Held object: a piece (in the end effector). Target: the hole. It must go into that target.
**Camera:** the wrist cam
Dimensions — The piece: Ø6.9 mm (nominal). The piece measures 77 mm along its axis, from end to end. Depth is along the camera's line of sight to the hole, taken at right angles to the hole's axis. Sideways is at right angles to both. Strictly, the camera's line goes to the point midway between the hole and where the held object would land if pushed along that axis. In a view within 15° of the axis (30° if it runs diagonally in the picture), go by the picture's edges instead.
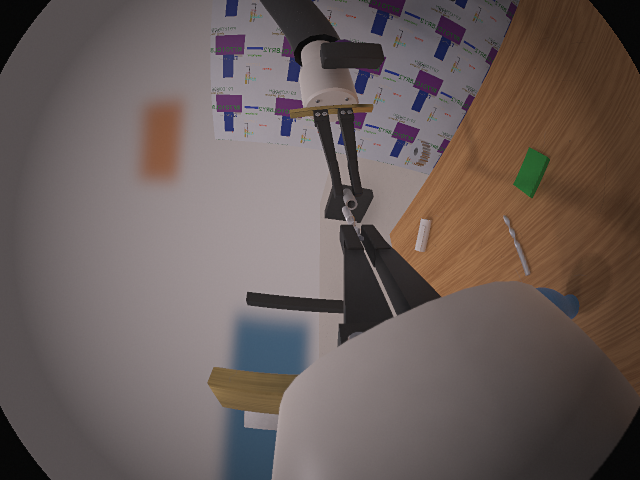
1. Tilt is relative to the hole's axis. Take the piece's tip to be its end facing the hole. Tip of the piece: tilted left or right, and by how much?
Left by 2.5°

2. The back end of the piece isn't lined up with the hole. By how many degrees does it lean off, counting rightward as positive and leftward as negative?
+2.5°

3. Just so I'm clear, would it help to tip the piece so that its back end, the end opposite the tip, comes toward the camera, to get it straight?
No

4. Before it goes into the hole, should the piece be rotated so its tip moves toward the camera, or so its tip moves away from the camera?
It should be rotated so its tip moves toward the camera.

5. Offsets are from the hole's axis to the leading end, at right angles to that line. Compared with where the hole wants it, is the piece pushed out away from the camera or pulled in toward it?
Pushed out

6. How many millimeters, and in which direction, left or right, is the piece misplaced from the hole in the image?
7 mm, left

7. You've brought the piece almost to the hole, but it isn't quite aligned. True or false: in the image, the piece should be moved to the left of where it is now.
False
